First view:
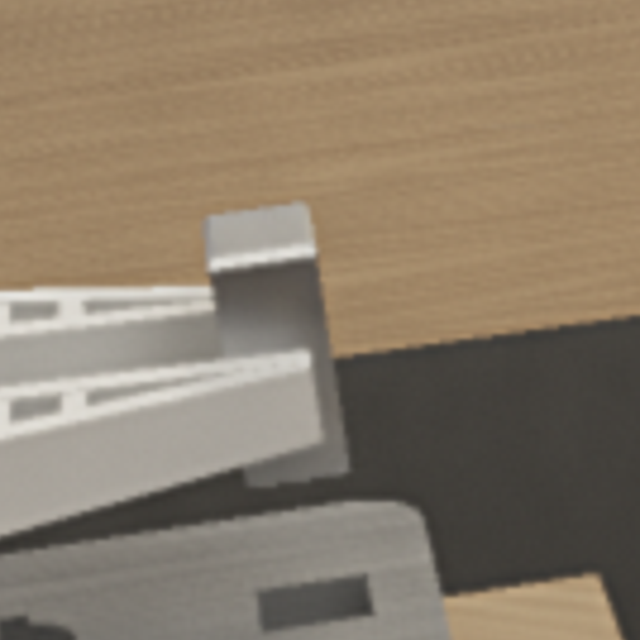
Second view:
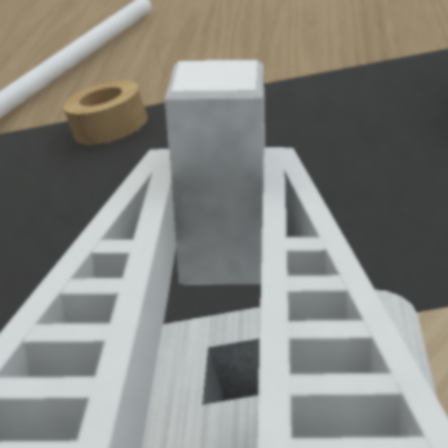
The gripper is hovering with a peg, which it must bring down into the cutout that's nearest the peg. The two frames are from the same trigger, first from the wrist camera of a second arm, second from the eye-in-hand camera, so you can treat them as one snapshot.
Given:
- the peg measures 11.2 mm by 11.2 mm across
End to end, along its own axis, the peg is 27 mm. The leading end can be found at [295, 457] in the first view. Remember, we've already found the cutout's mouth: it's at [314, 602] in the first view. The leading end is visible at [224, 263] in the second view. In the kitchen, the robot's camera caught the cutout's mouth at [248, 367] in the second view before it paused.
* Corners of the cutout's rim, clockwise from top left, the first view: [255, 590], [366, 573], [374, 615], [259, 633]
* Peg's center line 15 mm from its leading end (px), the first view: [274, 334]
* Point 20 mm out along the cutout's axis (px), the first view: [285, 432]
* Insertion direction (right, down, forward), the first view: [0.12, 0.86, 0.50]
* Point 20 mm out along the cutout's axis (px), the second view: [214, 250]
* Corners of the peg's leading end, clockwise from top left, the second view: [191, 245], [261, 244], [260, 283], [185, 284]
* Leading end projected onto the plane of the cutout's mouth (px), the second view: [253, 363]
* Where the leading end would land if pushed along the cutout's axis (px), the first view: [320, 604]
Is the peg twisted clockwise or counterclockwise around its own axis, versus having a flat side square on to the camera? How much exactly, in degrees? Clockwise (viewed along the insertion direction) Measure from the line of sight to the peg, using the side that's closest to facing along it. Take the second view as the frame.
4° clockwise
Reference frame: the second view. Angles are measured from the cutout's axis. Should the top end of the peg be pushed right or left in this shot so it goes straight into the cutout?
Left.
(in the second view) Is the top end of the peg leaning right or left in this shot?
Right.
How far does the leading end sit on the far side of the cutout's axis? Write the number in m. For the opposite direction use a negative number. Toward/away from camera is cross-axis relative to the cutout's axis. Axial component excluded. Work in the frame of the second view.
0.0005
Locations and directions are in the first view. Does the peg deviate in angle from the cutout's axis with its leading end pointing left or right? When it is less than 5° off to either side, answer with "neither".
neither
